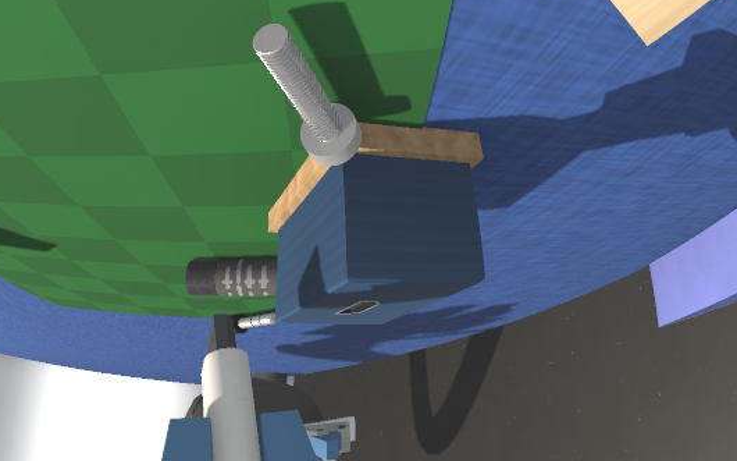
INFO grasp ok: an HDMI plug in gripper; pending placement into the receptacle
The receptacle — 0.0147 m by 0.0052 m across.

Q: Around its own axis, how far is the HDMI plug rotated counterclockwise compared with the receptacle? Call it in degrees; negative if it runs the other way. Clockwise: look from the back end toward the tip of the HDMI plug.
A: +4.0
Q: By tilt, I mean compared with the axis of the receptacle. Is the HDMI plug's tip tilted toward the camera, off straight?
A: No.
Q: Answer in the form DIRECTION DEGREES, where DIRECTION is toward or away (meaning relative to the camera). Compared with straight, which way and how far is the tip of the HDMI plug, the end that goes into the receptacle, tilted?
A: away 20.1
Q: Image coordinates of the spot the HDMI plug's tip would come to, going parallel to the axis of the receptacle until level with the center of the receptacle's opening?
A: (222, 303)
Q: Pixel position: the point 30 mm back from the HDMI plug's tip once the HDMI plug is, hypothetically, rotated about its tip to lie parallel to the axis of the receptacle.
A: (206, 458)
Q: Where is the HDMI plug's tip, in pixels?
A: (220, 328)
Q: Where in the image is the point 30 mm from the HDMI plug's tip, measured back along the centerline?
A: (232, 453)
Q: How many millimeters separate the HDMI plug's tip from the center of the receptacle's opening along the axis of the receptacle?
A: 6 mm
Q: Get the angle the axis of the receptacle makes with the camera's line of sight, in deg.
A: 79.7 degrees
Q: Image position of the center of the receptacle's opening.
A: (359, 307)
